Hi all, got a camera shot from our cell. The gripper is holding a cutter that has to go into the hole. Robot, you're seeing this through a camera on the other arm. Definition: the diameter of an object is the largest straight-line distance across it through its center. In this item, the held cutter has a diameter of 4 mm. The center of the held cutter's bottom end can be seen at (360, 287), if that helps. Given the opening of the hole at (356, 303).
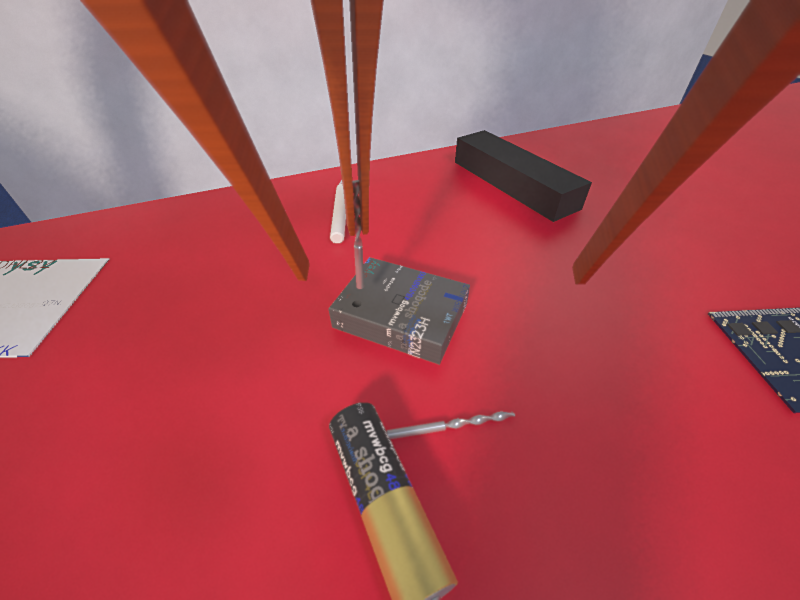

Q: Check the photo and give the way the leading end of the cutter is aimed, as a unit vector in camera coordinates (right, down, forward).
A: [-0.03, 0.73, 0.68]
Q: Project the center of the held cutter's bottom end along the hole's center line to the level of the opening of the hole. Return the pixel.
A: (362, 302)
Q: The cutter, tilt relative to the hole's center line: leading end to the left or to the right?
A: Left
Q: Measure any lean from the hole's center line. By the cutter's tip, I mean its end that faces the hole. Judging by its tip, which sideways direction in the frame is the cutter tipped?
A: Left
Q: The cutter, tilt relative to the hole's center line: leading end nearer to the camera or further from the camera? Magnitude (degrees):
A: Nearer, 1 degree
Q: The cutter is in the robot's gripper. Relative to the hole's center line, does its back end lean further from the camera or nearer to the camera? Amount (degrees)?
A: Further, 1 degree
